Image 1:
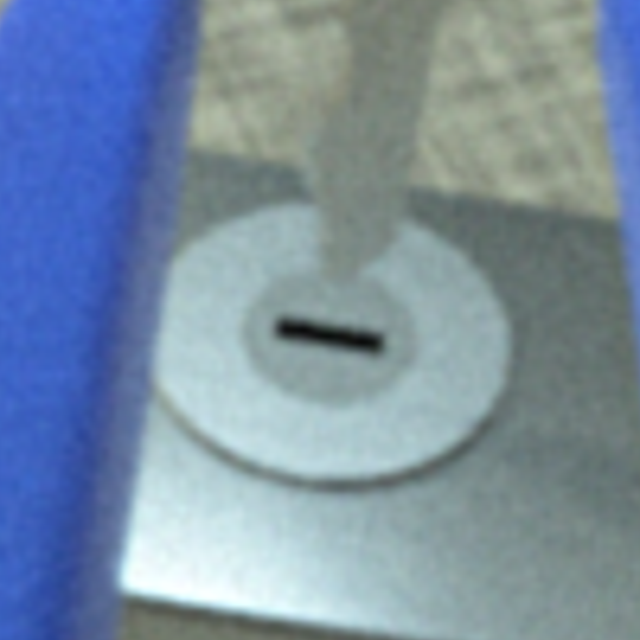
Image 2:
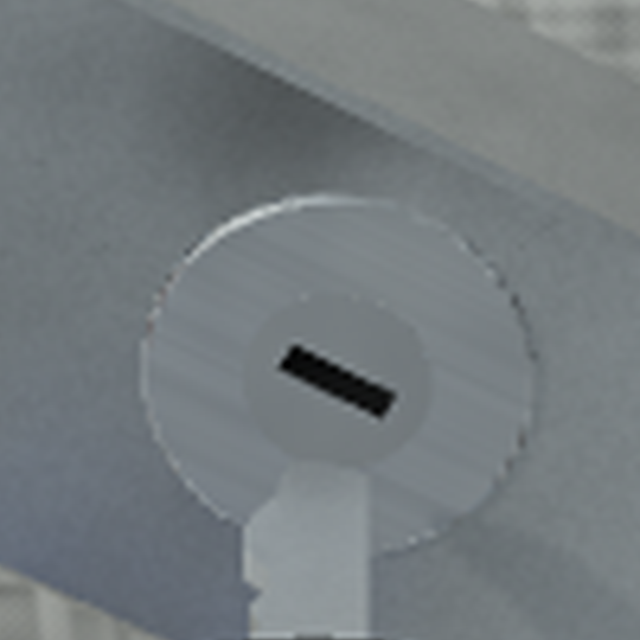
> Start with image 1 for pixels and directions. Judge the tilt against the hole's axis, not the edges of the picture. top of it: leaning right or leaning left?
right
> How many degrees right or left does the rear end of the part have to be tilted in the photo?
2° left.
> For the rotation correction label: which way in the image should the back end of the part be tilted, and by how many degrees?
Left, 2°
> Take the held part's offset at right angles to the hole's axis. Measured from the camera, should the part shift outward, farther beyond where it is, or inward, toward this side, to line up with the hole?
Outward
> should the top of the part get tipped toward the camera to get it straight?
yes
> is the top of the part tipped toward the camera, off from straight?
no
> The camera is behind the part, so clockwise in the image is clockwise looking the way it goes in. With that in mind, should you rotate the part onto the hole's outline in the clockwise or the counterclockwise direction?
Rotate it in the clockwise direction.
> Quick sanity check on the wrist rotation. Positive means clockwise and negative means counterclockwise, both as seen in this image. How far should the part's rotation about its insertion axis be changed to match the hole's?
27°
